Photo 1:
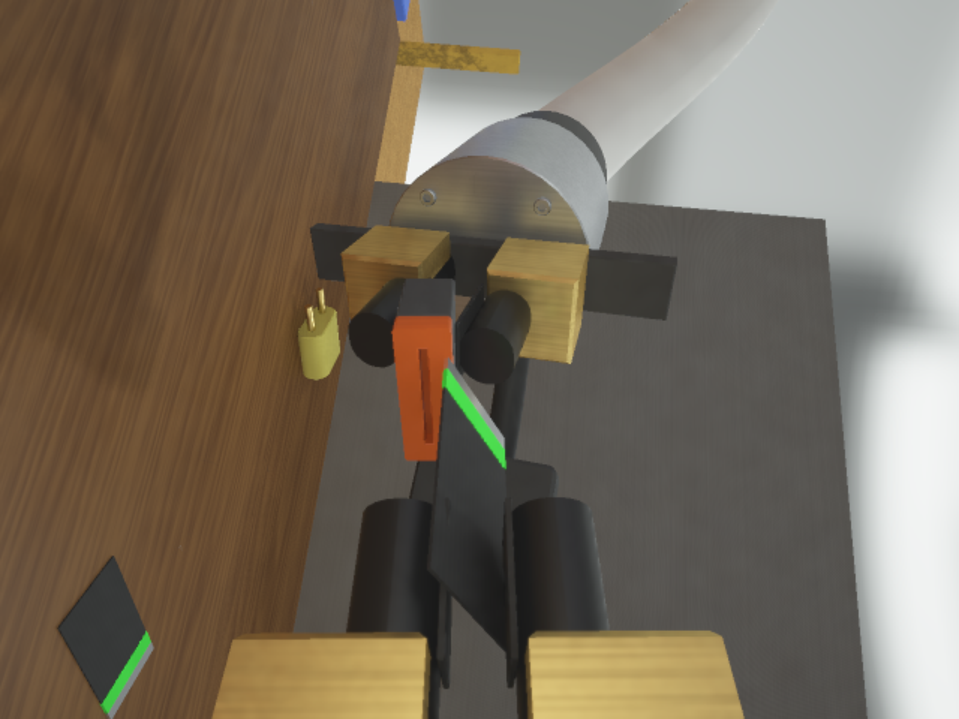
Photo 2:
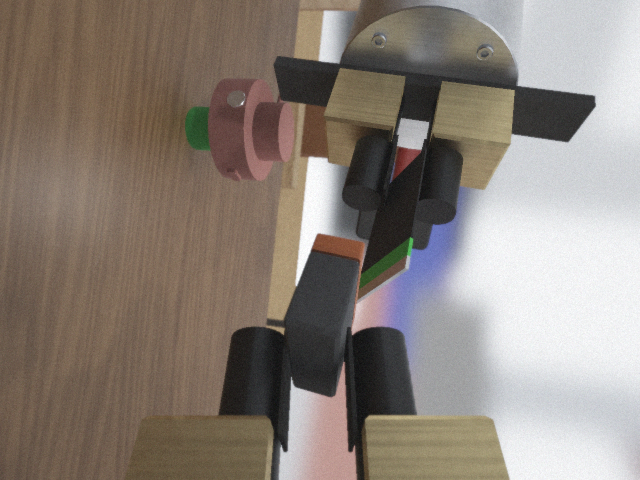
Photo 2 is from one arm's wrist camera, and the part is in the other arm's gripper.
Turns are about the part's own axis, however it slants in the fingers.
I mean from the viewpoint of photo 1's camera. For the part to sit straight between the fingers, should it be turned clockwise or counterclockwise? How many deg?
28.6 degrees clockwise
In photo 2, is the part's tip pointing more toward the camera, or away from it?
Toward
